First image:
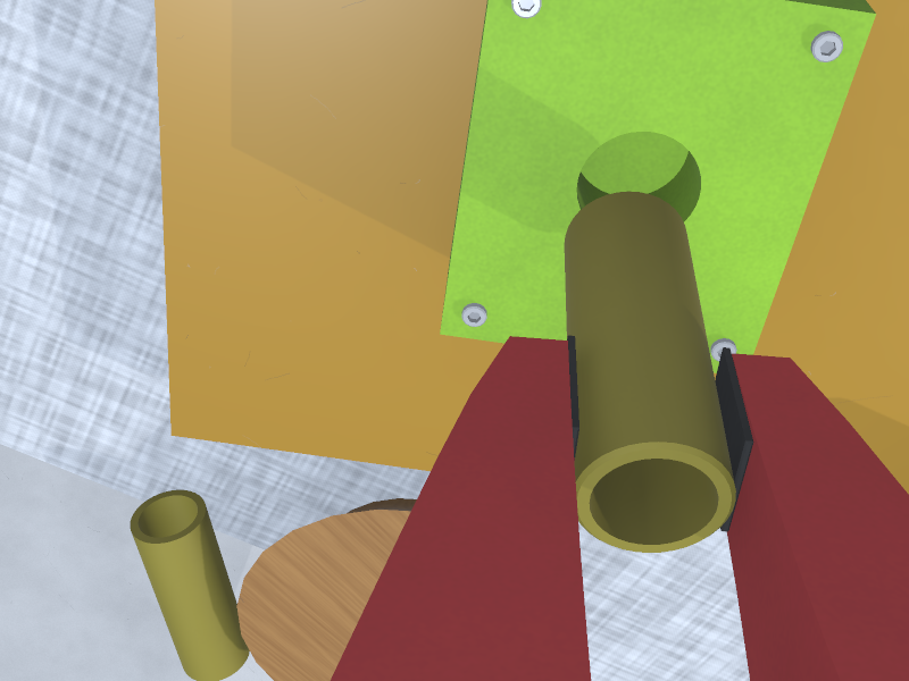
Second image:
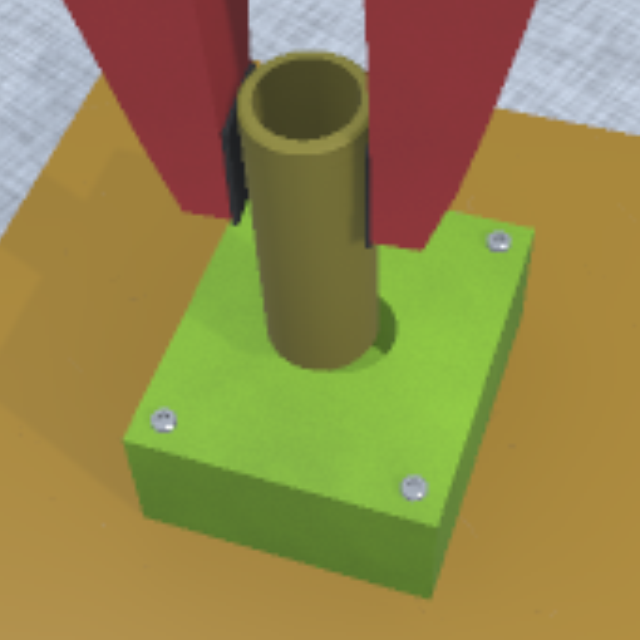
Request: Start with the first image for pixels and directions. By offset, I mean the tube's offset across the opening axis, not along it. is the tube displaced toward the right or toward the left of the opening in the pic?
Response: toward the left
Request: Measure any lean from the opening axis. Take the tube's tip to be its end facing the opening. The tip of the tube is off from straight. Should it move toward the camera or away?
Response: away
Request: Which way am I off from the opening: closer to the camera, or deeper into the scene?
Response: Deeper into the scene.
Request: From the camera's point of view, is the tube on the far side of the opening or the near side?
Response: The far side
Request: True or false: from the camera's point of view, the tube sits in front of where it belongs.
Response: False
